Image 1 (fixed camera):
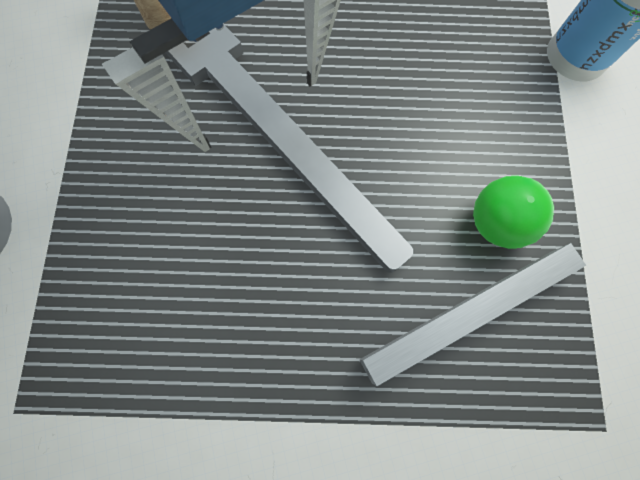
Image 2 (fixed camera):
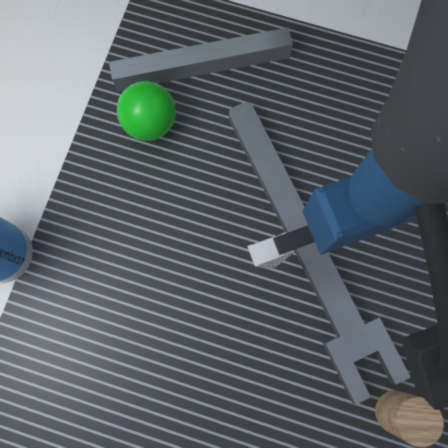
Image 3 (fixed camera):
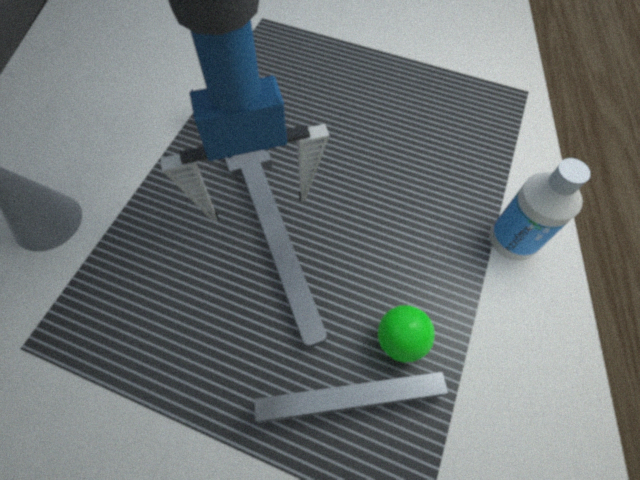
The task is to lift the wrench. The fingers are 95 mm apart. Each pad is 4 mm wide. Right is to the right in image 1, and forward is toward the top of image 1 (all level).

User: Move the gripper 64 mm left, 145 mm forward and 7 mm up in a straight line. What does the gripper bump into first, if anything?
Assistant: The cylinder
